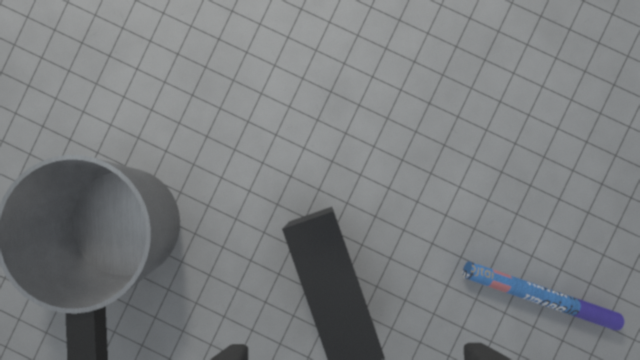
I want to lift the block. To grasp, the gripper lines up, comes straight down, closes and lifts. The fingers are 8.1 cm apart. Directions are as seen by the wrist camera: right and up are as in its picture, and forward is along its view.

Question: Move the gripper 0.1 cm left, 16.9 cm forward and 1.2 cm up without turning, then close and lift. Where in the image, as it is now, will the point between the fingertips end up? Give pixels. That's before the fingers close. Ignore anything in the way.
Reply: (334, 241)

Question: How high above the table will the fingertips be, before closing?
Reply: 2.3 cm

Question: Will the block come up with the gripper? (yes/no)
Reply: yes

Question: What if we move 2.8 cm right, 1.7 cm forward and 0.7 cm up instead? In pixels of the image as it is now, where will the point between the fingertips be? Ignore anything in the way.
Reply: (417, 317)

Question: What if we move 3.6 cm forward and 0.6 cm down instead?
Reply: (347, 327)

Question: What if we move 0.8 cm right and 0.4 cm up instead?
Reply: (377, 342)

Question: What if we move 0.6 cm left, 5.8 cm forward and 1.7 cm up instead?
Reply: (332, 268)

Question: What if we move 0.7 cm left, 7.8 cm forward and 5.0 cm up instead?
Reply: (331, 205)
